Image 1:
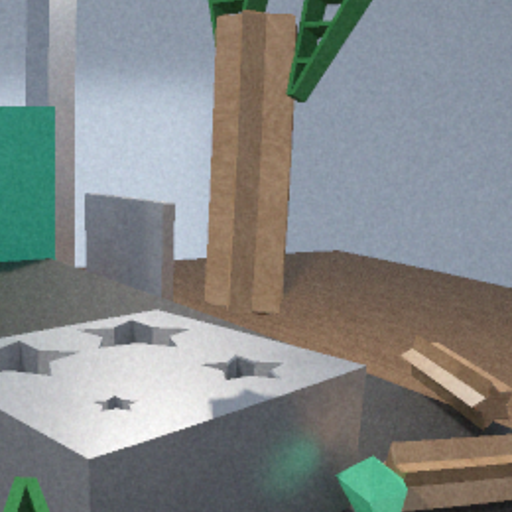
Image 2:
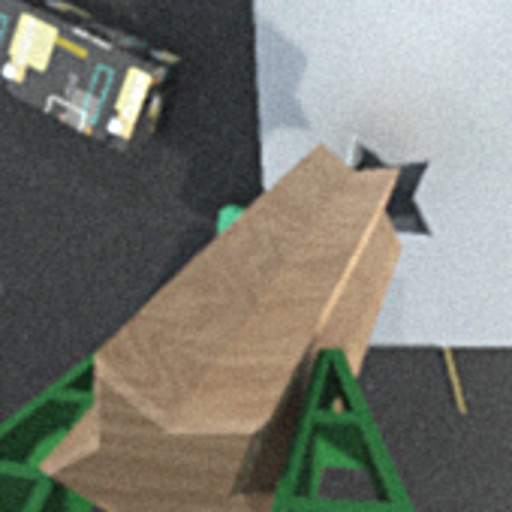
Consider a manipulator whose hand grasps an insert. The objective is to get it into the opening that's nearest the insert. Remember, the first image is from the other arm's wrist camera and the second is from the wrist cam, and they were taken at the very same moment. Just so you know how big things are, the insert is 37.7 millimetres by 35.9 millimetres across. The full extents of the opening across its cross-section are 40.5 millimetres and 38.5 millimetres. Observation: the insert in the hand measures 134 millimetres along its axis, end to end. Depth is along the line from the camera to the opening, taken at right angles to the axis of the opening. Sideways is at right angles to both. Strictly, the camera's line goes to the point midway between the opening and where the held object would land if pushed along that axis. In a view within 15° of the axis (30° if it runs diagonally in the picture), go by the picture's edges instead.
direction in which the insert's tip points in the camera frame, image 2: [0.06, -0.28, 0.96]
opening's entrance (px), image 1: x=245, y=367
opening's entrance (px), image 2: x=377, y=200

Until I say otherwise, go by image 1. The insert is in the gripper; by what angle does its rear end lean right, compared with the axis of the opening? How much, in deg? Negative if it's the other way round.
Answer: 1.2
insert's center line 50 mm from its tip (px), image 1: x=252, y=199
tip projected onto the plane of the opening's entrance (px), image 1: x=243, y=373

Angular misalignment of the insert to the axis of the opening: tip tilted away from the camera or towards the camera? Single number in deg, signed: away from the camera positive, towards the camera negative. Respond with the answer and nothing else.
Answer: 1.1

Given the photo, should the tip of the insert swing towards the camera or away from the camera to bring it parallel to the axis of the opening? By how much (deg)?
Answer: towards, 1.1°
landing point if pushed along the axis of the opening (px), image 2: x=361, y=178
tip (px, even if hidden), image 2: x=345, y=206
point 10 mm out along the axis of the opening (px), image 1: x=246, y=348
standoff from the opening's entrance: 32 mm

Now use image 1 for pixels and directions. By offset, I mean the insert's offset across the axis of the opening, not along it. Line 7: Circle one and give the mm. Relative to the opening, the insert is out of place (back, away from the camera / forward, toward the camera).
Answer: Forward, toward the camera, 9 mm

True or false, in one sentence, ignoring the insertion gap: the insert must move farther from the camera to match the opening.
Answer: True, it must move farther from the camera.
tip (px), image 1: x=246, y=306
